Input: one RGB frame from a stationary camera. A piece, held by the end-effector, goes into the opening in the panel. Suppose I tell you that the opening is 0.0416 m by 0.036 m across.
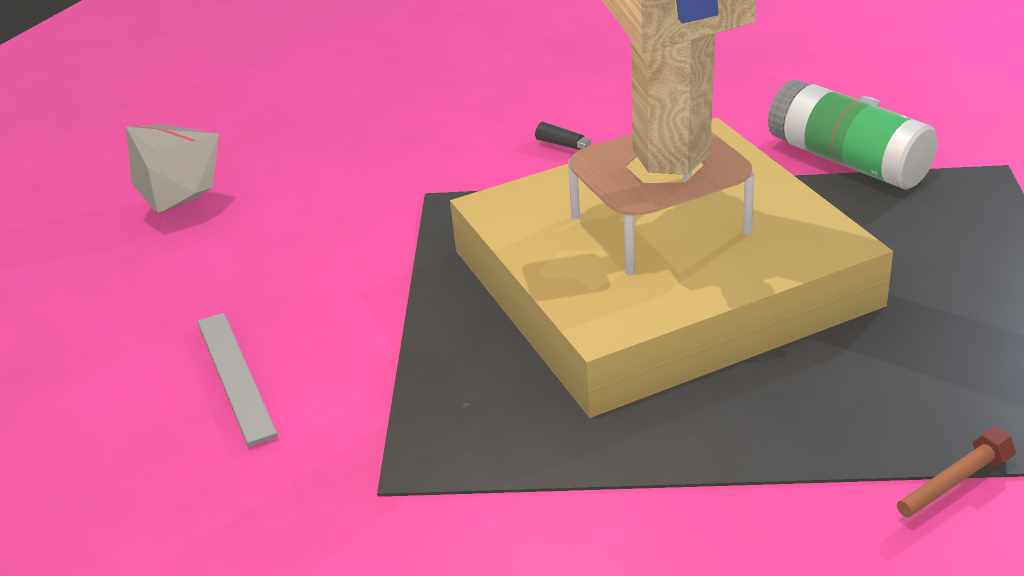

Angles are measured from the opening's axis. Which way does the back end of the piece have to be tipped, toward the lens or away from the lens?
Away from the lens
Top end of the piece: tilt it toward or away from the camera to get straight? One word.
away
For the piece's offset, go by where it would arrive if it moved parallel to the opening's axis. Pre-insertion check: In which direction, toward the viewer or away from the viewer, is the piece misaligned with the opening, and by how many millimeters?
Toward the viewer, 5.6 mm
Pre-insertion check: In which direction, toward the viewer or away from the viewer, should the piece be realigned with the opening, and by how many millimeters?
Away from the viewer, 5.6 mm
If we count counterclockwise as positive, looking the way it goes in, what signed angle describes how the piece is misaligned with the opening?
-6°
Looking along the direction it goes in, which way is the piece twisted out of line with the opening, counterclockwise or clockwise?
It's twisted 6° clockwise out of line.
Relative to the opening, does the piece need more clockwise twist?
No.
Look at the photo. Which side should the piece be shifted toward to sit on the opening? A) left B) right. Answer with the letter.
A
